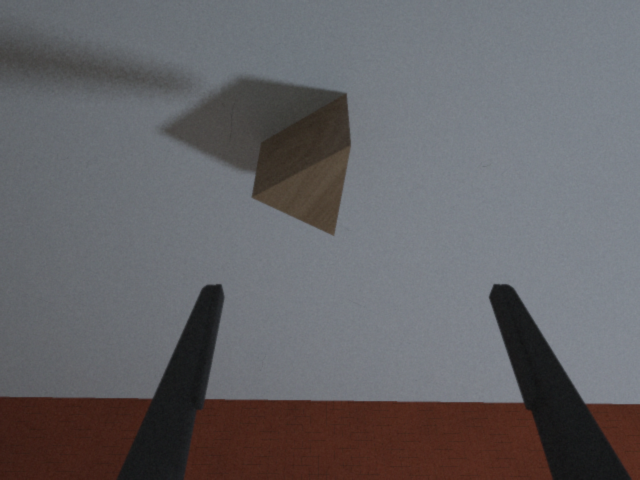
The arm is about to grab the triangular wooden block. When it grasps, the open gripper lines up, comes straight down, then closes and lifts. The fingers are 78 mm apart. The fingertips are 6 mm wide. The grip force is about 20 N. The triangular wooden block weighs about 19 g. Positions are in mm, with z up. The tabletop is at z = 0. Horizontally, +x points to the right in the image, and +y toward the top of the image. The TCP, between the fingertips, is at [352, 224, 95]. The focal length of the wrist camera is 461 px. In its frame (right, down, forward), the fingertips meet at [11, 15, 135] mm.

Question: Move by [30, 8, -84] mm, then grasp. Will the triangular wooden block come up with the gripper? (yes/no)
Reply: no

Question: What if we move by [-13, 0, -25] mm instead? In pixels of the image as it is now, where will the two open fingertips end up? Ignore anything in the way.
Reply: [196, 232] and [431, 231]

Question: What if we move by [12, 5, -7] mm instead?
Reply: [266, 259] and [530, 259]
